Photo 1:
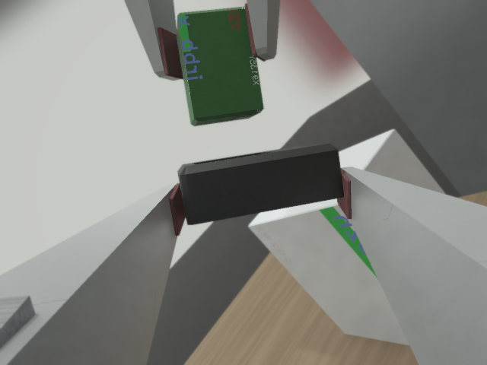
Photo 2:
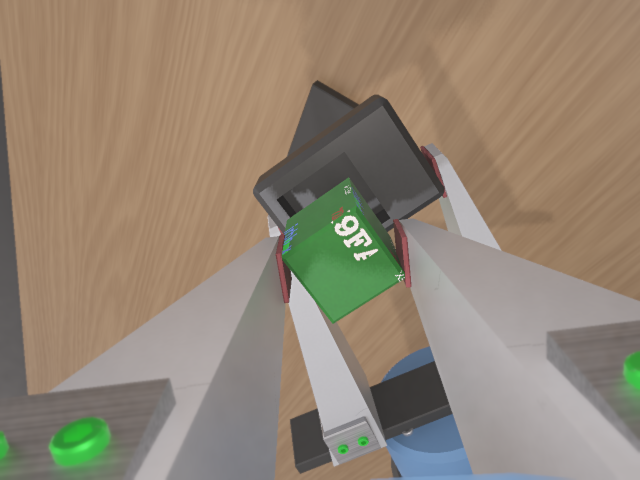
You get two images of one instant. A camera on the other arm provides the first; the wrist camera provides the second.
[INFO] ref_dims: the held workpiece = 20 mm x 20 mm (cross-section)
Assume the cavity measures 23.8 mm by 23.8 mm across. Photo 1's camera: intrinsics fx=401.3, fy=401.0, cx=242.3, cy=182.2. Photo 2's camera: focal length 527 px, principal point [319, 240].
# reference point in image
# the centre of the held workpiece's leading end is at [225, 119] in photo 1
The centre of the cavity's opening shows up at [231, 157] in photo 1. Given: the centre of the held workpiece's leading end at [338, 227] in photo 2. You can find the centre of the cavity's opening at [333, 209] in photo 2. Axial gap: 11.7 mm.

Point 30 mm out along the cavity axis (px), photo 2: [337, 242]
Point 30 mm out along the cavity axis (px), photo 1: [215, 60]
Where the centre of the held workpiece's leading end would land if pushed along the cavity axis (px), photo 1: [231, 157]
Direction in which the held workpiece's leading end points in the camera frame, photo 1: [0.15, 0.98, 0.09]
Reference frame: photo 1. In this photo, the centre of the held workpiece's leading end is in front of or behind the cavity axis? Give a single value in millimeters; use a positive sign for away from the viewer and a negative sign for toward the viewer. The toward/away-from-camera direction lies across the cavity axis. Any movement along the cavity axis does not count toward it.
-2.2
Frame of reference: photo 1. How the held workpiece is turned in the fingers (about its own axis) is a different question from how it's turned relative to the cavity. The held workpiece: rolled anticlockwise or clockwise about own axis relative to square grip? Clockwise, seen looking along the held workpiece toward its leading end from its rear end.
Anticlockwise
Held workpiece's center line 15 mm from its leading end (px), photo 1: [217, 70]
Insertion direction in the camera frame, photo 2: [0.00, -0.32, 0.95]
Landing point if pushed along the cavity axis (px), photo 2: [337, 215]
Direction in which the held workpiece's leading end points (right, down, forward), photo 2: [0.00, -0.32, 0.95]
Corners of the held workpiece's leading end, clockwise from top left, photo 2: [291, 219], [347, 181], [385, 234], [330, 271]
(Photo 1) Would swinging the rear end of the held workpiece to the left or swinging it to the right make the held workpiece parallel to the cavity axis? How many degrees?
0°
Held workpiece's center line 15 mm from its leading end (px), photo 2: [341, 245]
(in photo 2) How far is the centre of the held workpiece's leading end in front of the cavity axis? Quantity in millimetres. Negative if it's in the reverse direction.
-2.0
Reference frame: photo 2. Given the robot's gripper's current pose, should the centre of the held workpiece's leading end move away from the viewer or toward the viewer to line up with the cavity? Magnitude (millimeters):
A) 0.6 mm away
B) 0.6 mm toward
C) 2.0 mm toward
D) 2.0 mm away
C
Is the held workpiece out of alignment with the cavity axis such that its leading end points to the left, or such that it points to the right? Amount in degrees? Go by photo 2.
0°
